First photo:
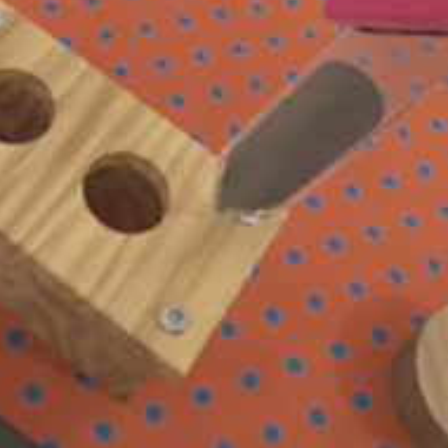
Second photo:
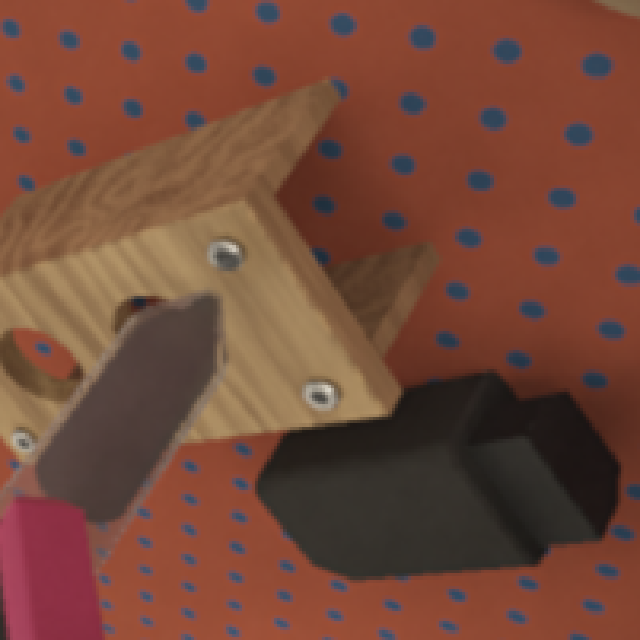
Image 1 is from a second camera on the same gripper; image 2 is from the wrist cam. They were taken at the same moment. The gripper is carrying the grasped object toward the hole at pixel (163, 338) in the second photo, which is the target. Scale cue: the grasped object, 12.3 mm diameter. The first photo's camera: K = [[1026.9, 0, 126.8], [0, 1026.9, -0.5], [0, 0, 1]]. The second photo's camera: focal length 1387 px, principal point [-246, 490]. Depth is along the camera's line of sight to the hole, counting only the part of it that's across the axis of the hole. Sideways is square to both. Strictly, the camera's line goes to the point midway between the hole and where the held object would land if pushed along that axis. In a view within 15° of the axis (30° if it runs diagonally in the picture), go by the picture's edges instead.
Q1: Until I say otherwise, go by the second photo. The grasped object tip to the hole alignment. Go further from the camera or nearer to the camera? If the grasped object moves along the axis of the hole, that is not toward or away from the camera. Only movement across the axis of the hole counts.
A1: Further
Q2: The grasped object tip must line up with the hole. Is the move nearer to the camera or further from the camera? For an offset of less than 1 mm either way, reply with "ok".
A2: Further
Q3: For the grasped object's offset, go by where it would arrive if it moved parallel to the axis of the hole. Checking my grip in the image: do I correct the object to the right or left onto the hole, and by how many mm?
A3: Left, 2 mm
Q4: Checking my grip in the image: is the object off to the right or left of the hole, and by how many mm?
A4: Right, 2 mm
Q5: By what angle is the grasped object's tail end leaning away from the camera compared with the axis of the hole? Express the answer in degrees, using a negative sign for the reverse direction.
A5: -10
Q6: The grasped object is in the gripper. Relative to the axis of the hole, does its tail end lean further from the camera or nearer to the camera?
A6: Nearer
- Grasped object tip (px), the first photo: [219, 208]
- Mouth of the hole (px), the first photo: [127, 191]
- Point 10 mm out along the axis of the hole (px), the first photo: [143, 161]
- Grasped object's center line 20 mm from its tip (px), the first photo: [287, 150]
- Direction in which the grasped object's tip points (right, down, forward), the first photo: [-0.40, 0.55, 0.73]
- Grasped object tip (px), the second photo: [210, 299]
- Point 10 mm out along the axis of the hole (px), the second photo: [126, 391]
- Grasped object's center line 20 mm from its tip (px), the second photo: [141, 397]
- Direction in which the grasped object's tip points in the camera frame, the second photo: [0.56, -0.61, 0.56]
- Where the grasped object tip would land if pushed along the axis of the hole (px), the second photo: [220, 284]
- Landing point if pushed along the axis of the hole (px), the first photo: [214, 216]
